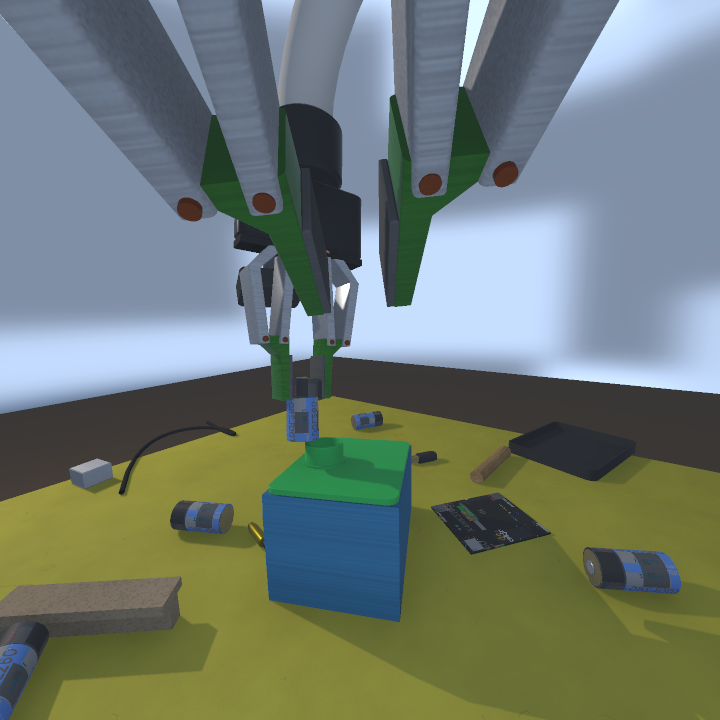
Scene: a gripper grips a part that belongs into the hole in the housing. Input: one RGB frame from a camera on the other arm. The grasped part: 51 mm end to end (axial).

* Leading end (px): [303, 439]
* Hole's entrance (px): [324, 442]
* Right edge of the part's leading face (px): [318, 438]
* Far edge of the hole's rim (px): [323, 437]
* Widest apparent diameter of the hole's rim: 32 px
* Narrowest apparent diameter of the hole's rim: 9 px
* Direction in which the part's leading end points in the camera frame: [0.03, 1.00, -0.06]
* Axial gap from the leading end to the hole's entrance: 4.5 mm

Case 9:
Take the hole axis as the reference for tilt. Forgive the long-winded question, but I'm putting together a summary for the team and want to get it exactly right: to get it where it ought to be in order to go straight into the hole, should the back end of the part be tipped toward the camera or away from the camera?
Toward

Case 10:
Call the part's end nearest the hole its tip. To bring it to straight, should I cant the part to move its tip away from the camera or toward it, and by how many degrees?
Tip away from the camera, 6°

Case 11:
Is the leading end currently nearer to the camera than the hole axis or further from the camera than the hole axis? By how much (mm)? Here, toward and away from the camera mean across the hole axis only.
Hard to tell from this view: probably between 11.0 mm nearer and 2.0 mm further. A closer look or another angle would help.

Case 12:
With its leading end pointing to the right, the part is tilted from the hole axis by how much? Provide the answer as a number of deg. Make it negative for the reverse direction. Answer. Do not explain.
0
